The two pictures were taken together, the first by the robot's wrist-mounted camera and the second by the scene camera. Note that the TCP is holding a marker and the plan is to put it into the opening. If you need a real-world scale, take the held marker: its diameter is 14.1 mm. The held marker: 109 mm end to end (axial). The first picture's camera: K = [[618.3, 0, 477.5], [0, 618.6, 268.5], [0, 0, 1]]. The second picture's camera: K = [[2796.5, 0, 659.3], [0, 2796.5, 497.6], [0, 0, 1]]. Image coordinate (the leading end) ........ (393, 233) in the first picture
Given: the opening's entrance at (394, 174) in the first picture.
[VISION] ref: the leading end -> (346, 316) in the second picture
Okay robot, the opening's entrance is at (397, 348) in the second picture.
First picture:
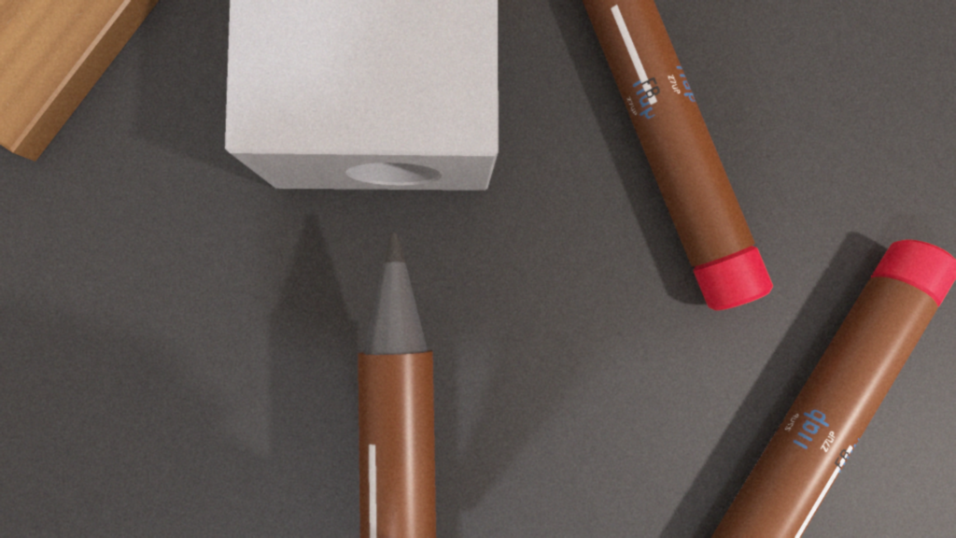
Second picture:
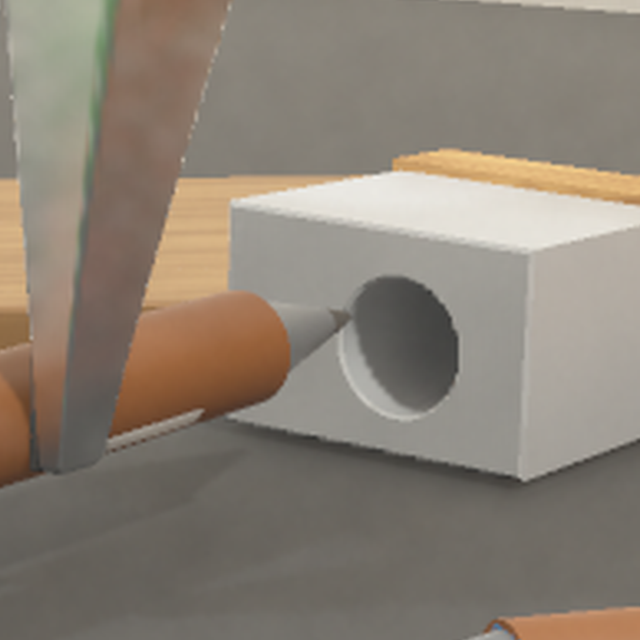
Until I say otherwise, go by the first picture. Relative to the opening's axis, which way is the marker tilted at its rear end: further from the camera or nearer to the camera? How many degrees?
Further, 1°
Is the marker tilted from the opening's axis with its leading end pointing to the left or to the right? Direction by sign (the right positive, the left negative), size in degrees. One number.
-1
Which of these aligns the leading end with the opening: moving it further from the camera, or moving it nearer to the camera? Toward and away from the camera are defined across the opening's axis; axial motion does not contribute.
Further
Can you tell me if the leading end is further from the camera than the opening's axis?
No
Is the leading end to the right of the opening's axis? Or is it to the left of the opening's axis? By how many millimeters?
0.0 mm
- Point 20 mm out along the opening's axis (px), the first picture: (393, 272)
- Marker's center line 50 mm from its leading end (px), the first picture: (397, 498)
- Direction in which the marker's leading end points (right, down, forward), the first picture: [-0.02, -1.00, 0.06]
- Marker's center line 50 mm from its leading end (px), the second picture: (99, 389)
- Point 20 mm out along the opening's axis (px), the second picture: (309, 372)
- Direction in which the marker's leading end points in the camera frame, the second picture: [0.46, -0.22, 0.86]
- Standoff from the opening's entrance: 13.0 mm
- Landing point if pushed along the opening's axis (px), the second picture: (403, 302)
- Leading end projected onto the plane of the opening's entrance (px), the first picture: (394, 167)
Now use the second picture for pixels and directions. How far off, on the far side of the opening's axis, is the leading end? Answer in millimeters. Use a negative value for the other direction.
-2.7
